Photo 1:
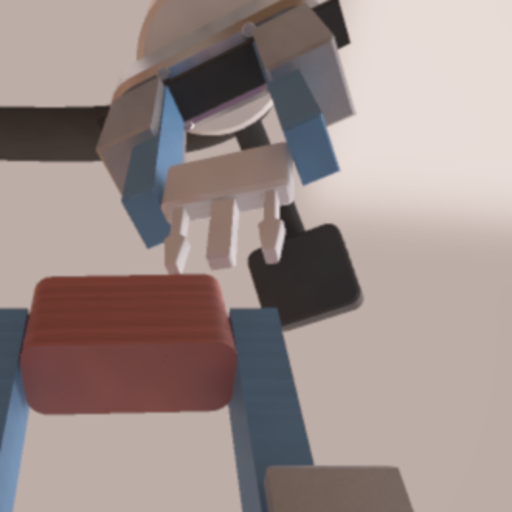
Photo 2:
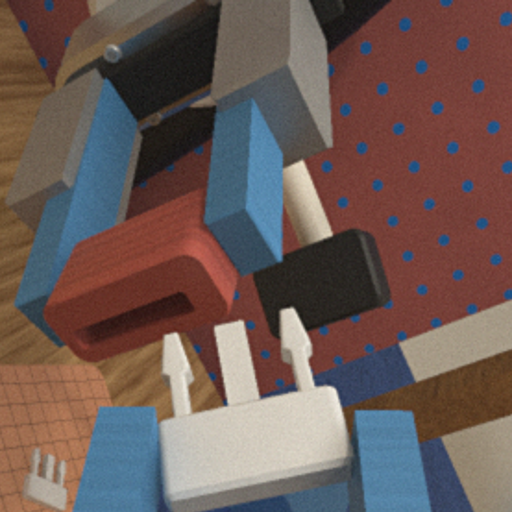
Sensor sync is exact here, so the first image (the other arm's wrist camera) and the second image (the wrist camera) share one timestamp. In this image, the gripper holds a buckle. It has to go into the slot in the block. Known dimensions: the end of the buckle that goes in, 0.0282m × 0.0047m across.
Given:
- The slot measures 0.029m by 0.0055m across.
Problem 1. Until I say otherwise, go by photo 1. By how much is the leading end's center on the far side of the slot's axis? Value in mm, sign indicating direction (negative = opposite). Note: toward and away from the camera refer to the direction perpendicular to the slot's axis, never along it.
-0.9

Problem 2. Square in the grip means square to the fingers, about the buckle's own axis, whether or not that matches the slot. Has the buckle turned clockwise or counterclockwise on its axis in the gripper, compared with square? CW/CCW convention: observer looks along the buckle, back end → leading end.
Counterclockwise

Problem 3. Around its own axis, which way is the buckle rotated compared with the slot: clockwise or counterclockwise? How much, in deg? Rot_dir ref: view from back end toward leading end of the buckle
Clockwise, 20°

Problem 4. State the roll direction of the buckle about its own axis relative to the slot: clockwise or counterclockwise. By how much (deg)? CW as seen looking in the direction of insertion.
Clockwise, 20°

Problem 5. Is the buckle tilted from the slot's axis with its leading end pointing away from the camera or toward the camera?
Away

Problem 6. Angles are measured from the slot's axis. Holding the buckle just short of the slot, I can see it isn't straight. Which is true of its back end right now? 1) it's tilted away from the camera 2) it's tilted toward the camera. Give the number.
2

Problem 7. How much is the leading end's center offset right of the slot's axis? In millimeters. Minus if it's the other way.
23.3

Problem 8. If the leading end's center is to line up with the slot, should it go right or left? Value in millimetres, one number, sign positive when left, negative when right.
23.3

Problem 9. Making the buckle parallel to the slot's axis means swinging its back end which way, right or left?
Left

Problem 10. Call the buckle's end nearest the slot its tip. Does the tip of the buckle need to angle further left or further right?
Further right
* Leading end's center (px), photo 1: [220, 263]
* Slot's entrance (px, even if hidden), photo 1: [119, 301]
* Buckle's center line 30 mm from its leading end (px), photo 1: [227, 177]
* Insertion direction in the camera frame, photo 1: [0.03, 0.61, -0.79]
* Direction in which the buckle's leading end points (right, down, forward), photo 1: [-0.14, 0.79, -0.59]
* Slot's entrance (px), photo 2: [131, 322]
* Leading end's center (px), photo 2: [230, 329]
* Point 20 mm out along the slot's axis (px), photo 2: [107, 388]
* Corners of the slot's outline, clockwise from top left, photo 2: [69, 332], [182, 290], [196, 310], [84, 350]
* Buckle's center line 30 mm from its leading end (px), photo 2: [256, 462]
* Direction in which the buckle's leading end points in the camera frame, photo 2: [-0.16, -0.84, 0.53]
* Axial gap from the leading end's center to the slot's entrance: 8.4 mm
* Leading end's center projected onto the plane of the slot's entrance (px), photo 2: [235, 302]
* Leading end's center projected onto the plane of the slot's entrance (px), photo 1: [225, 284]
